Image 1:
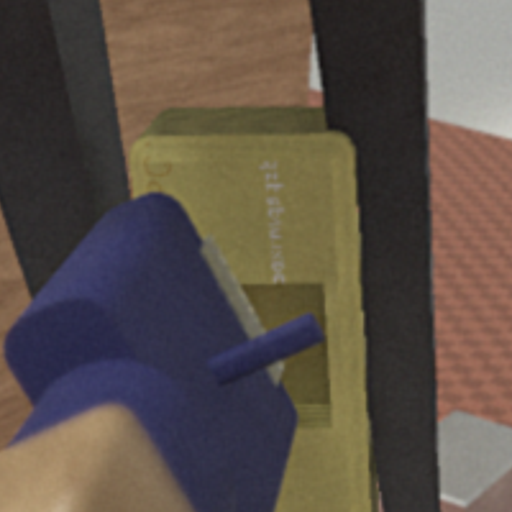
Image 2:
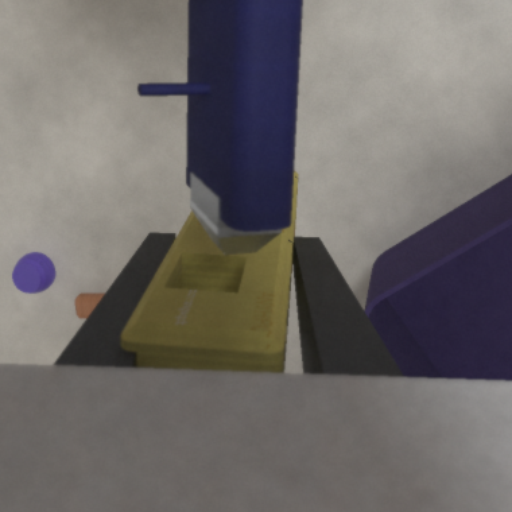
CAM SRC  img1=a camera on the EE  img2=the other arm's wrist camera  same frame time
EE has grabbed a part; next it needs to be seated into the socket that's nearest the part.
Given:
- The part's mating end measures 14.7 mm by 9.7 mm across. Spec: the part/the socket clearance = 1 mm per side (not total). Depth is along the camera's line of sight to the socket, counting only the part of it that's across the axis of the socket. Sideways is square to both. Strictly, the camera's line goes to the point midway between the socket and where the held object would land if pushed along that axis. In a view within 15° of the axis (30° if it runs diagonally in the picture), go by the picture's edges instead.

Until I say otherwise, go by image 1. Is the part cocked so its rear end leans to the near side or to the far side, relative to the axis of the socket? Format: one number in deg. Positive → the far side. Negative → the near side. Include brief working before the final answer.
Tip at [211, 307]
30 mm back along its center line: [157, 419]
If it were straight, that would be at [158, 425]
The difference has a component of 5.4 px to the near side
At about 10.84 px/mm, that's 5.4 / 10.84 = 0.5 mm
Its rear end leans asin(0.5 / 30) = 1° that way, so its tip points to the far side
Answer: -1
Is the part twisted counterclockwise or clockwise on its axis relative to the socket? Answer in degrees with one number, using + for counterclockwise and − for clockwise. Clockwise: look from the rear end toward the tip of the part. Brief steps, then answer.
Across its tip, its midline runs from [193, 275] to [229, 338]
Matched to the socket, that would run from [208, 272] to [214, 341]
So it's rolled about 24° counterclockwise
Answer: +24
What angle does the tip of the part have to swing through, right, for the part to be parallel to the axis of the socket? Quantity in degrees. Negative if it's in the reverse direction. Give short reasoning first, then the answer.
Tip at [211, 307]
30 mm back along its center line: [157, 419]
If it were straight, that would be at [158, 425]
The difference has a component of 3.0 px left
At about 12.31 px/mm, that's 3.0 / 12.31 = 0.2 mm
Its rear end leans asin(0.2 / 30) = 0° that way
Answer: 0
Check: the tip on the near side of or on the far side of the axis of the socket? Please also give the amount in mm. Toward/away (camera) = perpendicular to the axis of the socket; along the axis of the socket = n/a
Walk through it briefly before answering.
Image 1: tip at [211, 307], socket at [274, 358]
Image 2: tip at [232, 245], socket at [208, 271]
Let g be the gap along the axis, d the offset away from image 1's camera, and s the offset to the right in image 1
s ≈ -7.8 mm
In image 1 it looks -3.0 mm out along the axis: 0.37 g + 0.93 d + 0.06 s = -3.0
In image 2 it looks 4.0 mm out along the axis: 0.93 g + 0.31 d + 0.18 s = 4.0
Solving: g = 7.7 mm, d = -5.8 mm
Answer: 5.8 mm to the near side
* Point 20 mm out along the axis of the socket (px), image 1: [251, 432]
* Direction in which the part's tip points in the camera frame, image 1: [-0.01, -0.43, 0.90]
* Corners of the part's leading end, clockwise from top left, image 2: [211, 239], [240, 236], [255, 252], [225, 255]
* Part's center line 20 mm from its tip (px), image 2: [236, 116]
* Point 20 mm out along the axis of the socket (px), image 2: [210, 154]
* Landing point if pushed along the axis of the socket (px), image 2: [231, 292]
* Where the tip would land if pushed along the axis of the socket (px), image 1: [222, 283]
